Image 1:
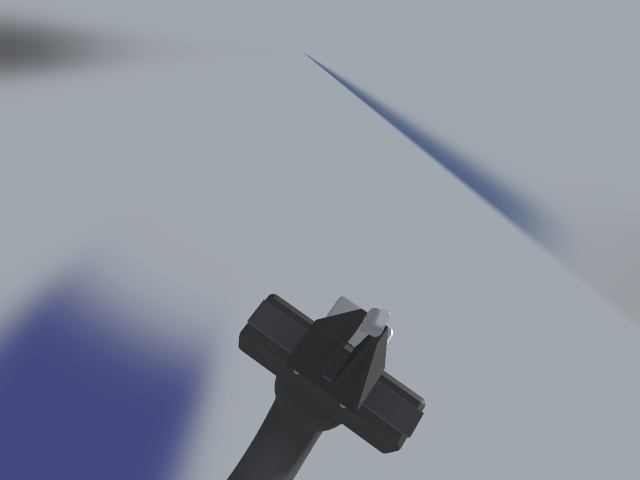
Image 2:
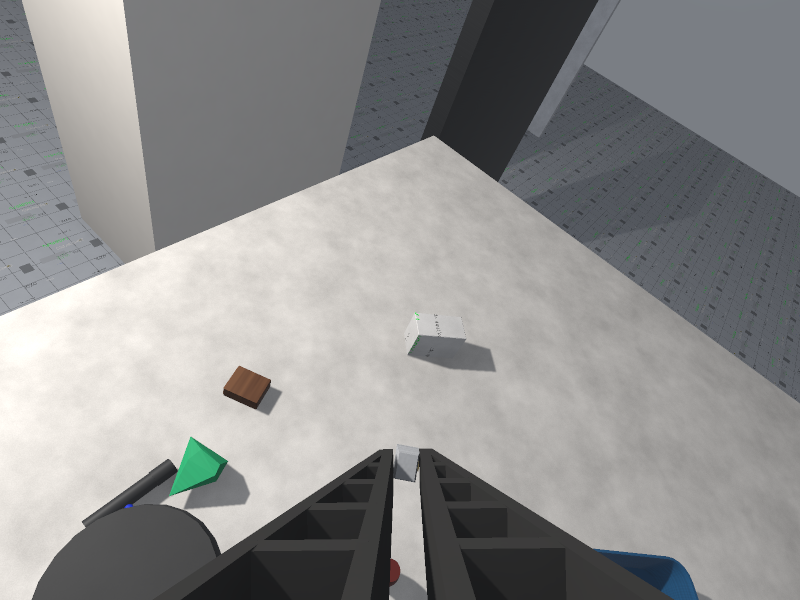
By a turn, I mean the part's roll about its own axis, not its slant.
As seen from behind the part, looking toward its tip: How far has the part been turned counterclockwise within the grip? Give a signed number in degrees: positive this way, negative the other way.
-11
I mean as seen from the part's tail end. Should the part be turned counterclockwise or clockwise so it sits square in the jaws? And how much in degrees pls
counterclockwise, 11°
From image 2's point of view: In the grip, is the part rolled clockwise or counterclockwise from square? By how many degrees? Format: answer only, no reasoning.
clockwise, 11°
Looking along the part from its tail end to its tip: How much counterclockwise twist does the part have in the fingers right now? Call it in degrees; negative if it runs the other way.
-11
